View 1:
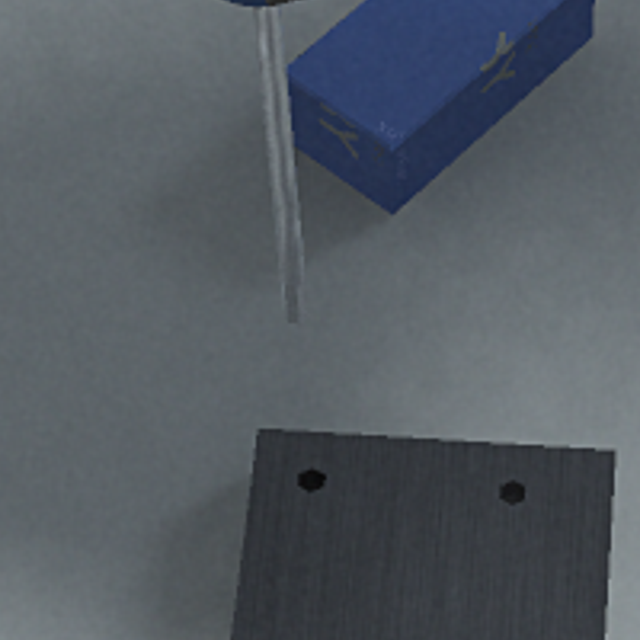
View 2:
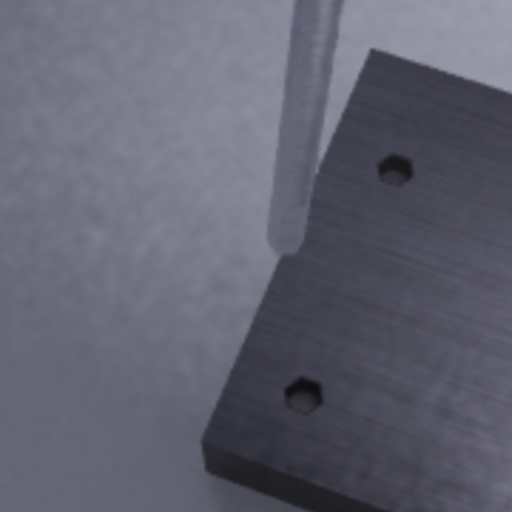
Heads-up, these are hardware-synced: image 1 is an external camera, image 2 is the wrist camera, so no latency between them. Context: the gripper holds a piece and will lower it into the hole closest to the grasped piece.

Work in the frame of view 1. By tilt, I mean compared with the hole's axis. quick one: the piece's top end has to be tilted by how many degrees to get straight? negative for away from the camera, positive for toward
-4°
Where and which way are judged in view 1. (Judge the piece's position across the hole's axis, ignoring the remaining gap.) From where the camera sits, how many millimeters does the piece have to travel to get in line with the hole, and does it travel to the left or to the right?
0.8 mm, to the right
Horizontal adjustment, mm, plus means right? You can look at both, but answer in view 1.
0.8 mm
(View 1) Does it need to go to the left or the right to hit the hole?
right
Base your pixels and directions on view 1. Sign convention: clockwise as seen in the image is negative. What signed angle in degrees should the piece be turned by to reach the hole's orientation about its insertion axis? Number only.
-22
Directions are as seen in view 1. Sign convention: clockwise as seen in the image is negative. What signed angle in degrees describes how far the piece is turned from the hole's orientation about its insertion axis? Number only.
22
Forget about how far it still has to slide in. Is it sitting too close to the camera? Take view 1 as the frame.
No
